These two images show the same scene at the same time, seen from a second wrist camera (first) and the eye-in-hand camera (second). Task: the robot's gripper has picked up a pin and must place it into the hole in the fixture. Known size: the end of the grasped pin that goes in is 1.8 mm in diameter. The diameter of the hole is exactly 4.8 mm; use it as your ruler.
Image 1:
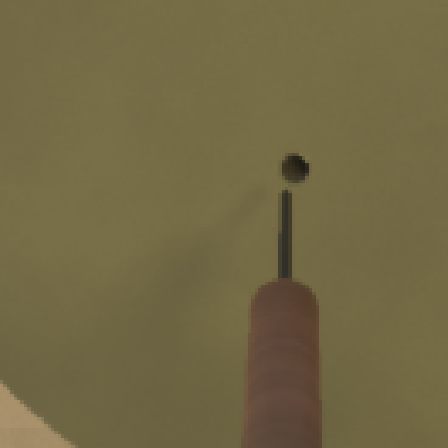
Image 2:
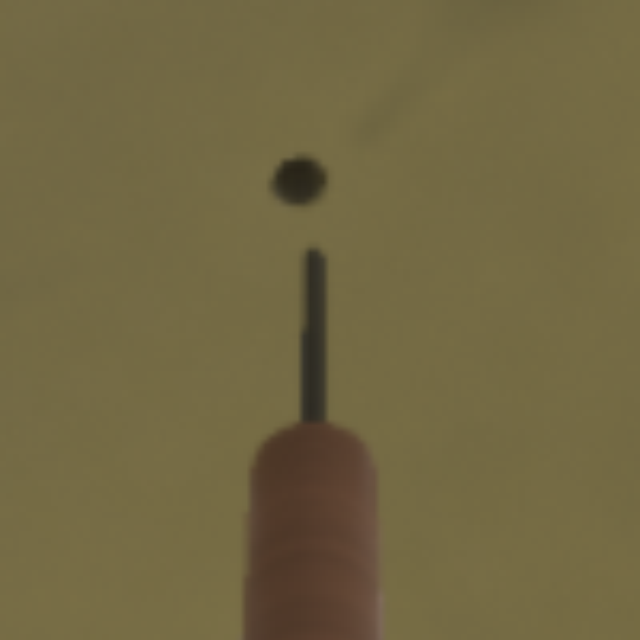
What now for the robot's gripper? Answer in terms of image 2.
Tilt the pin's tail end 9° to the right and 9° away from the viewer, pivoting on its tip. Then slide it straight in.
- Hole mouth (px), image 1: (294, 169)
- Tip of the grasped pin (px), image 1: (286, 189)
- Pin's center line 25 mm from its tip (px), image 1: (285, 258)
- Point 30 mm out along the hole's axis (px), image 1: (253, 226)
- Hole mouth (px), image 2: (299, 183)
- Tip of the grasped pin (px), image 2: (314, 246)
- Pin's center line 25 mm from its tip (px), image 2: (313, 380)
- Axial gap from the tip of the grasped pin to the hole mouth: 11.2 mm
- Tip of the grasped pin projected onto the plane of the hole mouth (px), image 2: (289, 184)
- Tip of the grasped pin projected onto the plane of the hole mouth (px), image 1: (299, 170)
